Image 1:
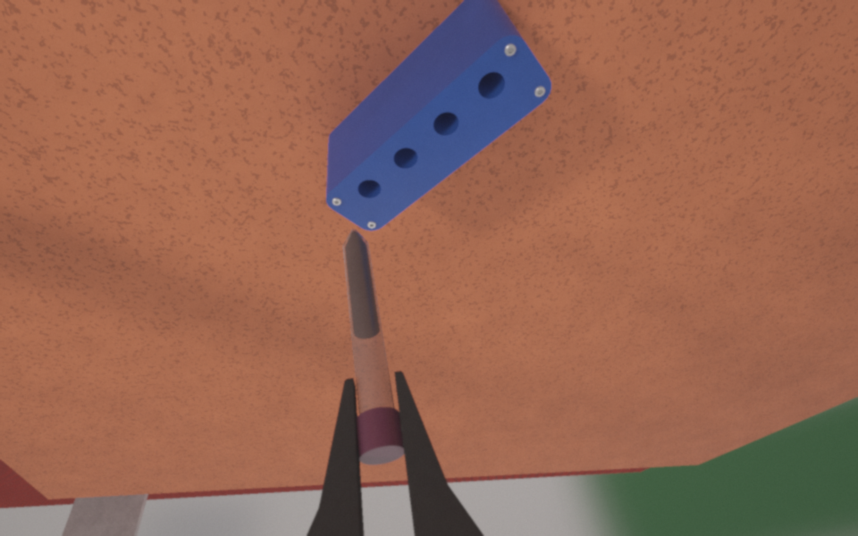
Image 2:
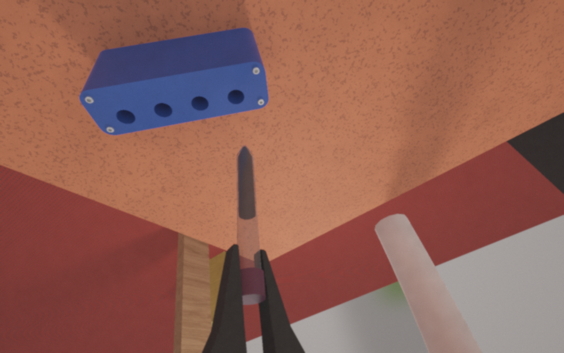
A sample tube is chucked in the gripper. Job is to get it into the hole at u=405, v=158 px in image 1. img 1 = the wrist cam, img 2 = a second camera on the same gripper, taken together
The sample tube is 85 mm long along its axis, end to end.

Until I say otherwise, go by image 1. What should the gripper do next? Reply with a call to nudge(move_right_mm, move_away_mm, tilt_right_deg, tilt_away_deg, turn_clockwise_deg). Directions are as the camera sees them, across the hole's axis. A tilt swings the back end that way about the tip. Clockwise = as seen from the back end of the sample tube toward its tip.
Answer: nudge(23.5, -7.2, -4, 3, 0)
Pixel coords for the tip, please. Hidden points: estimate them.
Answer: (353, 231)
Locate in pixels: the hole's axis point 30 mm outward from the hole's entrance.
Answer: (413, 204)
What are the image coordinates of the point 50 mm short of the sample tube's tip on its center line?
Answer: (367, 338)
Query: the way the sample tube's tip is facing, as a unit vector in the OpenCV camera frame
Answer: [-0.20, -0.71, 0.67]
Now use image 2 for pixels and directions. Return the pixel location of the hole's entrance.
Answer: (200, 103)
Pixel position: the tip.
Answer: (244, 146)
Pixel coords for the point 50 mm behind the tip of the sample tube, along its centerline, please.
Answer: (247, 220)
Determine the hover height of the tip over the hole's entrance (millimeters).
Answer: 34.8 mm
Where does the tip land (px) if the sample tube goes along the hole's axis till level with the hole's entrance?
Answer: (238, 110)
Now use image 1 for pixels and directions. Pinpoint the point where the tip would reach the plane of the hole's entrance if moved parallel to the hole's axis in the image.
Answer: (352, 175)
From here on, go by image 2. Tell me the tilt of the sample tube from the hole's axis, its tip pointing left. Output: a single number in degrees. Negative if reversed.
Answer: -5
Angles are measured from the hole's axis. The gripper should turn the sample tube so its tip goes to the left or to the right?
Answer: So the tip goes to the left.
